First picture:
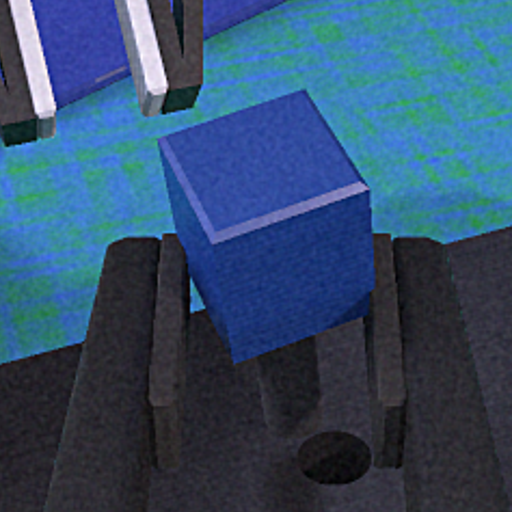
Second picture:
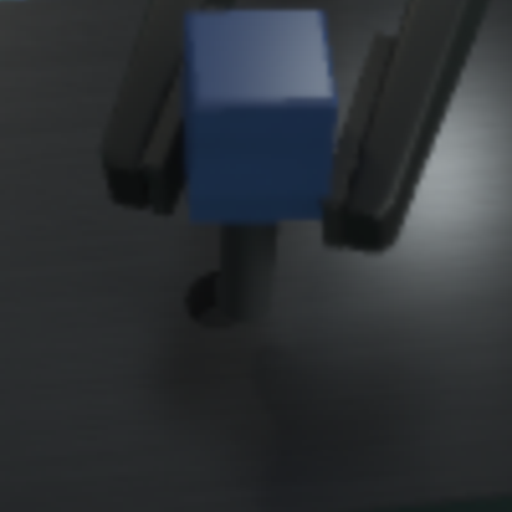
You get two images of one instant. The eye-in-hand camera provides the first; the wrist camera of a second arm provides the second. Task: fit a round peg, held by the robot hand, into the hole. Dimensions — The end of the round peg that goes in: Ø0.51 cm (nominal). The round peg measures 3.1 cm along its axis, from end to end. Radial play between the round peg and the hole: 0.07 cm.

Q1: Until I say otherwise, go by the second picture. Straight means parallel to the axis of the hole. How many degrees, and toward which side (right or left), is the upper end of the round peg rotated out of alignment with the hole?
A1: 7° to the right
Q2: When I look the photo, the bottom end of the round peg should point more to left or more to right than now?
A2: right
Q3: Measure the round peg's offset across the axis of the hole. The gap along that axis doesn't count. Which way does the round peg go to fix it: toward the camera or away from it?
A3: Away from the camera, 3.0 mm.
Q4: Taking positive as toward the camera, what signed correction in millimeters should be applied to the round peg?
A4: -3.0 mm
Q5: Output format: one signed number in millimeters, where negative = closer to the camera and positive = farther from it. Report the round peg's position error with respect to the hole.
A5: -3.0
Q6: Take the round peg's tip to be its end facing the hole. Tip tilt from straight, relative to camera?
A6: 7° toward the camera.
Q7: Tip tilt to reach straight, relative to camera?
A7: 7° away from the camera.
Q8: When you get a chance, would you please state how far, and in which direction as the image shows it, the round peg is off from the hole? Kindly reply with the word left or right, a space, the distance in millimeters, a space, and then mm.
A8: right 2.3 mm
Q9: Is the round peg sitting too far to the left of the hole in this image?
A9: No
